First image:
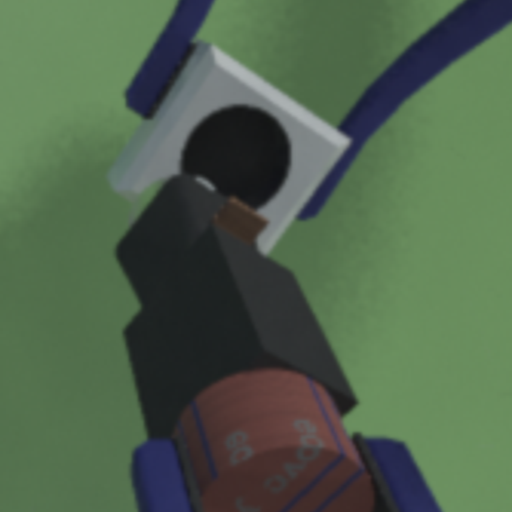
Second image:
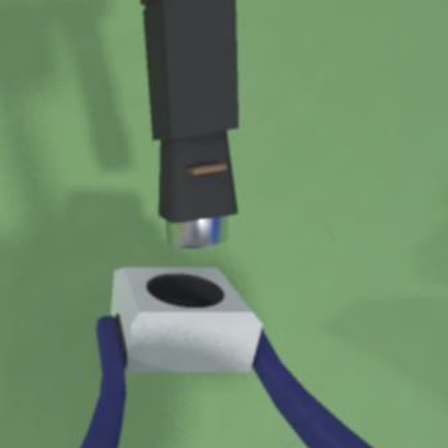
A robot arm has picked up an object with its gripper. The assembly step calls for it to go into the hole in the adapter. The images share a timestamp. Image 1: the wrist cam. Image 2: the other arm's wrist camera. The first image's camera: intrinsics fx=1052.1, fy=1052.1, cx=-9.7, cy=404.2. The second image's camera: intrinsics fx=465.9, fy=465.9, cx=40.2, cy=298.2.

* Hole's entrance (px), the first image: [235, 161]
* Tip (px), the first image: [175, 215]
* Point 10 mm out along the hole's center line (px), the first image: [248, 172]
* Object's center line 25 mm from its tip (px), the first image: [202, 291]
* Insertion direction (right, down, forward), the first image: [0.00, -0.40, 0.92]
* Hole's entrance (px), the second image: [184, 289]
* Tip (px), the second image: [197, 241]
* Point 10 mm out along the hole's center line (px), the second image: [190, 253]
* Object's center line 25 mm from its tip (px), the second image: [192, 146]
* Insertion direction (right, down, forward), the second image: [0.00, 0.88, 0.48]
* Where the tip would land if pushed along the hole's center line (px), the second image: [192, 269]
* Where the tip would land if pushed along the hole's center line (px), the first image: [167, 205]
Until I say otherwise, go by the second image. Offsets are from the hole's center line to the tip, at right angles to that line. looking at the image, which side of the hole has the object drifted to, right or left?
right
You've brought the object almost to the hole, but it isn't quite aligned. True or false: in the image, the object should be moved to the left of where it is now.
True
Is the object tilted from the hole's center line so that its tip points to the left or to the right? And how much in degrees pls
12 deg right
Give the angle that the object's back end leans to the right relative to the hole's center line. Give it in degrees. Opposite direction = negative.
-12
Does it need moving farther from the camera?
No.
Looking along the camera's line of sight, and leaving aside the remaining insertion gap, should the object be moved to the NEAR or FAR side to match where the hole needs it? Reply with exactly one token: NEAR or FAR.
NEAR
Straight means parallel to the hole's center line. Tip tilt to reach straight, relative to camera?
8° away from the camera.
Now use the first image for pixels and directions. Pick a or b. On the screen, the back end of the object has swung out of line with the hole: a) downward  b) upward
a
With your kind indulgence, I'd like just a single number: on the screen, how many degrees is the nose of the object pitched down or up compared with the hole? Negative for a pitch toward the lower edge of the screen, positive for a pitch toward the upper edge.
+14°
